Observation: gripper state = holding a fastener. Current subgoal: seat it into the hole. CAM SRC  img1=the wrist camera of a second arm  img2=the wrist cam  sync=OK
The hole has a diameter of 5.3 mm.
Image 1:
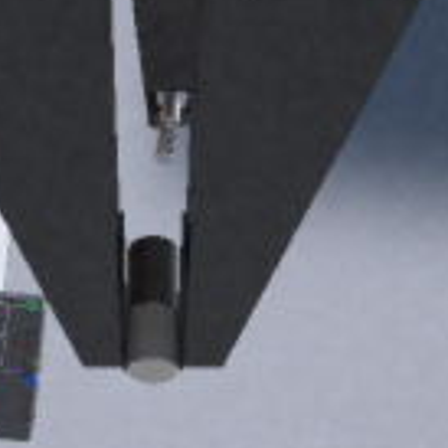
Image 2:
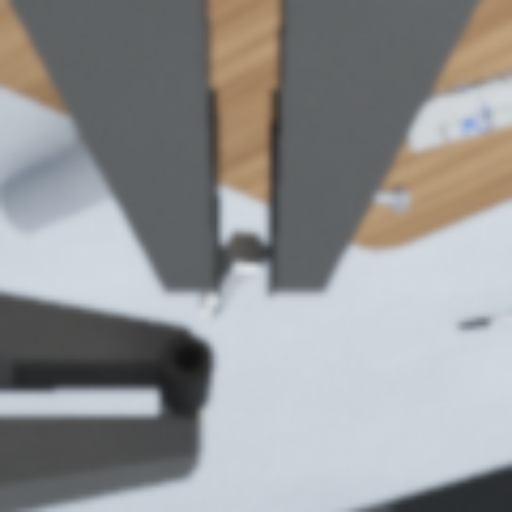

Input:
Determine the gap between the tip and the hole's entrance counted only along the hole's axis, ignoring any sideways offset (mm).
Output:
24
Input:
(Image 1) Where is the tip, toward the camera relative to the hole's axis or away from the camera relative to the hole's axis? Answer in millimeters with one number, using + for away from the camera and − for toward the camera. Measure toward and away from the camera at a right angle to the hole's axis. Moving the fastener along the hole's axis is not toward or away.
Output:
2
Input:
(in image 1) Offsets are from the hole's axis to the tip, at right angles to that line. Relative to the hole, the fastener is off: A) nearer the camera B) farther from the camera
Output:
B
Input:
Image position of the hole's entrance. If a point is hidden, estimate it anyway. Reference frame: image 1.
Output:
(152, 249)
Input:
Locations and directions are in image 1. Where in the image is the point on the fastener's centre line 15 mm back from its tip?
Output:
(170, 113)
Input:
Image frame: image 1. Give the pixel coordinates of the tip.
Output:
(164, 159)
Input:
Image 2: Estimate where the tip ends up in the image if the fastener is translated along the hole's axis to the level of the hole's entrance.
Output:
(202, 370)
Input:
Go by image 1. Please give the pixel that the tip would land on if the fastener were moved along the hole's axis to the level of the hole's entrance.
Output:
(164, 256)
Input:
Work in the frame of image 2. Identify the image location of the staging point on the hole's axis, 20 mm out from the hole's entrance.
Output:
(193, 306)
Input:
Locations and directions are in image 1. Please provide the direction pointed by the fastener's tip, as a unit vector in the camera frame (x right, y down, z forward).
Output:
[-0.09, 0.77, -0.63]
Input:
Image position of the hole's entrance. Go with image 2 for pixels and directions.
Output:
(188, 358)
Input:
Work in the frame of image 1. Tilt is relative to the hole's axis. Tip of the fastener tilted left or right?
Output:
Left
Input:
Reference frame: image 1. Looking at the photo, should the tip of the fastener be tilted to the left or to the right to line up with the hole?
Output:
To the right.
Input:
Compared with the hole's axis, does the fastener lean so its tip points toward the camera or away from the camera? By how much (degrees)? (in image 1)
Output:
10.0° toward
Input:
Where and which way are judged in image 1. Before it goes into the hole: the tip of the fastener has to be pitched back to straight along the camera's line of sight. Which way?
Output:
Away from the lens
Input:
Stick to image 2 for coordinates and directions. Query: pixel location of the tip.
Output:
(209, 307)
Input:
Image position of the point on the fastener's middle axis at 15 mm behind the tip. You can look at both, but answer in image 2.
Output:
(232, 271)
